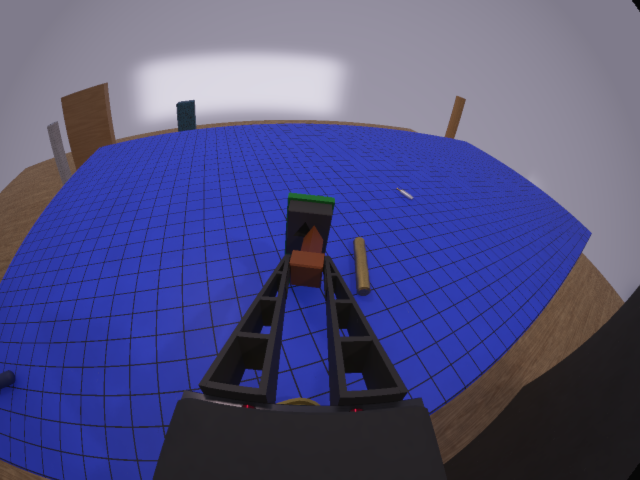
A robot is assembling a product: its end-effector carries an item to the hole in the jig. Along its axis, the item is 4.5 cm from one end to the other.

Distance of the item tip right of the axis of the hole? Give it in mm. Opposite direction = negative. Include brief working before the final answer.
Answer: Tip at (313, 234), hole at (304, 231)
Gap along the axis ≈ 4.2 mm
Pushed straight in, it lands at (313, 231)
Its miss has a component of 9.5 px right
Scale that way ≈ 1.25 px/mm
Offset = 9.5 / 1.25 = 7.6 mm
Answer: +7.6
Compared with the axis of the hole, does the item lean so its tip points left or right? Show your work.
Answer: Tip at (313, 234)
30 mm back along its center line: (308, 261)
If it were straight, that would be at (312, 261)
The difference has a component of 4.1 px left
At about 1.44 px/mm, that's 4.1 / 1.44 = 2.8 mm
Its tail end leans asin(2.8 / 30) = 5° that way, so its tip points right
Answer: Right
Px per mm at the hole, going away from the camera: 1.0
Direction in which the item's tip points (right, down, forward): [0.12, -0.63, 0.77]
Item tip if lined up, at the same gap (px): (304, 235)
